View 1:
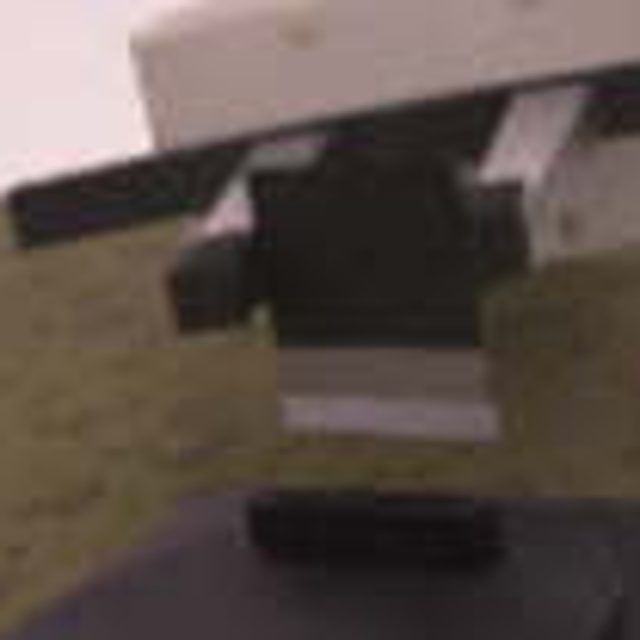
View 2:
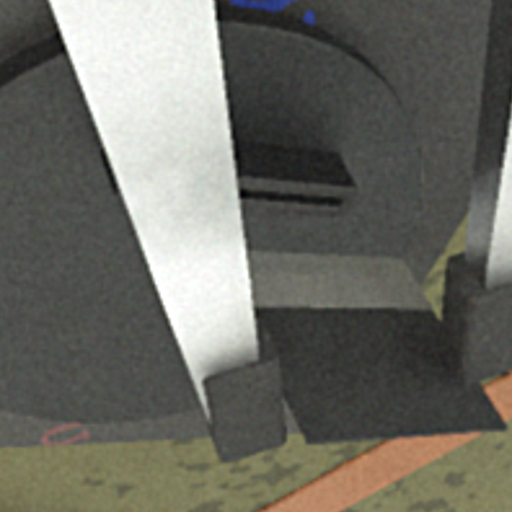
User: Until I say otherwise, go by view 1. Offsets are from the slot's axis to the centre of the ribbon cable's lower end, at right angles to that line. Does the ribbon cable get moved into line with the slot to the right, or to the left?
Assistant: left
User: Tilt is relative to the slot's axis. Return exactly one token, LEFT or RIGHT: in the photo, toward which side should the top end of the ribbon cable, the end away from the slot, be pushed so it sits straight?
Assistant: LEFT
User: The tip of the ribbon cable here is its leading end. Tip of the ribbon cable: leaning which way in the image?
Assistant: Left
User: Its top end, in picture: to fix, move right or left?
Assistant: left
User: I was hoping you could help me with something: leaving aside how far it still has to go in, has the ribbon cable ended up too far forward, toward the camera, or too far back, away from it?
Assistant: forward
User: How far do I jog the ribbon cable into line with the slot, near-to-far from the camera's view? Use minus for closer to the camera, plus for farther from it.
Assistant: +6.1 mm
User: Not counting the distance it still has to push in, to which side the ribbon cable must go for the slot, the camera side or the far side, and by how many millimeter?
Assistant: To the far side, 6.1 mm.
